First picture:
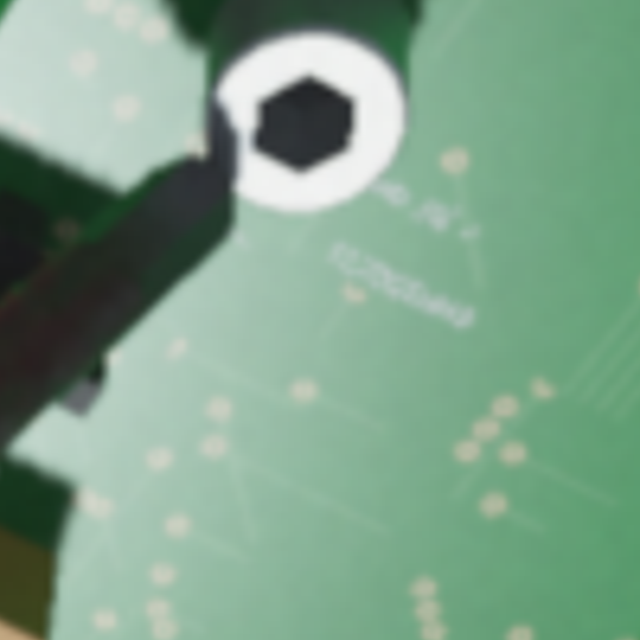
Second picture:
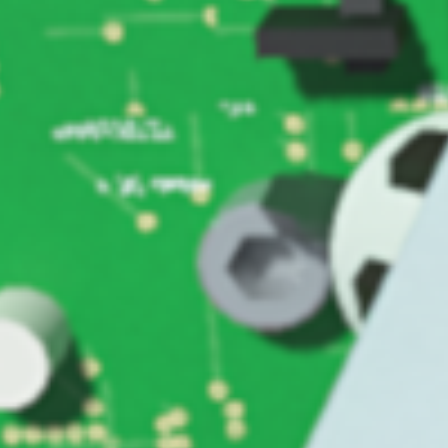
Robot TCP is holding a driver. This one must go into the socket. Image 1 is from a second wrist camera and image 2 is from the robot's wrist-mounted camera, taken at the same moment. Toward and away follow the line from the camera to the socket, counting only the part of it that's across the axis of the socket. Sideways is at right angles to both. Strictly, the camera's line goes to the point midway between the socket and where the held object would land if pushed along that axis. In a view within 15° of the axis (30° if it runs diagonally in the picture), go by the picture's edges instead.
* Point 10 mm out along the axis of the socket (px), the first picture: (298, 242)
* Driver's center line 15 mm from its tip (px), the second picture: (354, 219)
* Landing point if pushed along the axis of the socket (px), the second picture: (295, 199)
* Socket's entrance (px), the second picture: (264, 268)
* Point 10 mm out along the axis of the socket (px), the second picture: (242, 309)
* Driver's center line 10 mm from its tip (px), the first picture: (92, 294)
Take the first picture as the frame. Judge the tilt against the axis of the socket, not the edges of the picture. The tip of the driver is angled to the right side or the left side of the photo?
It is angled to the right side.
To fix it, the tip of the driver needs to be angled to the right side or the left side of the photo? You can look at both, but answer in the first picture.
It needs to be angled to the left side.
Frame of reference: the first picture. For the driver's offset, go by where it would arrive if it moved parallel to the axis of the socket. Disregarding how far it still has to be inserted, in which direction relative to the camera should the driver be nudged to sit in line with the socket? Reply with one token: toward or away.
toward
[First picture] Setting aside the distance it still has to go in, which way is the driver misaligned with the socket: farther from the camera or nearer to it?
Farther
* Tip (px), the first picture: (196, 198)
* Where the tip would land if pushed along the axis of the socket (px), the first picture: (197, 186)
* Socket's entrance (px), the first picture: (304, 125)
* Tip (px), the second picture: (293, 203)
